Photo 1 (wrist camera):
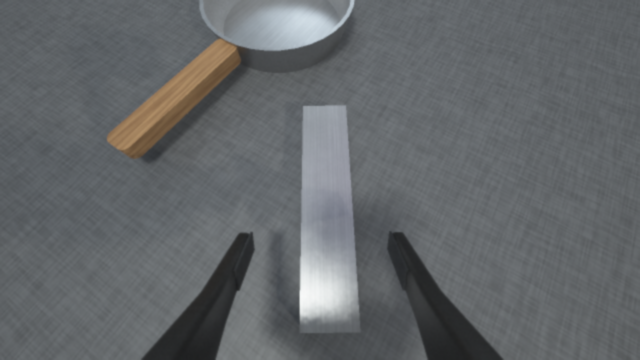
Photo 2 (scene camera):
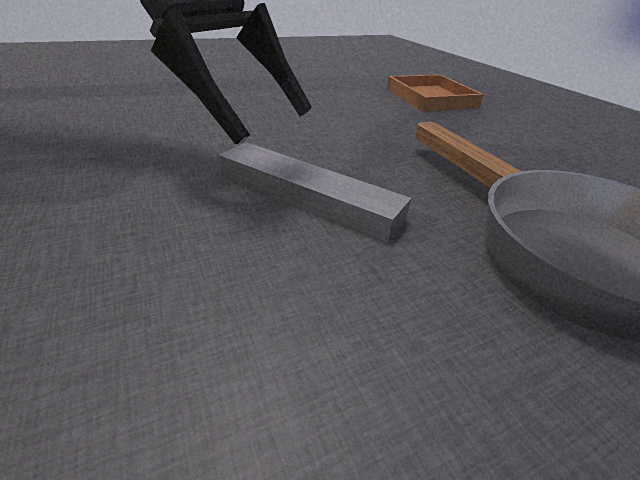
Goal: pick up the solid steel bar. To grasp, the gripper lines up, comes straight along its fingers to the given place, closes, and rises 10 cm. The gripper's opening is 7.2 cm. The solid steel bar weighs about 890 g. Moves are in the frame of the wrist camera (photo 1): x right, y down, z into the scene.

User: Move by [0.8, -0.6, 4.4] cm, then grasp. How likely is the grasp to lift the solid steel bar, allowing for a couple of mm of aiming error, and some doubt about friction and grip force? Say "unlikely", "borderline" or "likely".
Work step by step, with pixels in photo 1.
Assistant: Open fingertips: [281, 217] and [383, 217]
Their height above the table: 1.3 cm
Way in: clear.
The fingers overlap it by 1.6 cm from their tips.
Width at the pads: 3.5 cm
Once gripped, the pads press on it head-on.
Weight: about 890 g
Center of mass: [326, 204]
The pads can hold that.
Answer: likely

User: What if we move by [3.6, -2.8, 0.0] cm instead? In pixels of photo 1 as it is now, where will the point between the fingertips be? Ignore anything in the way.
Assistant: [388, 188]

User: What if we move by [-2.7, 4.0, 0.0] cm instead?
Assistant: [270, 314]
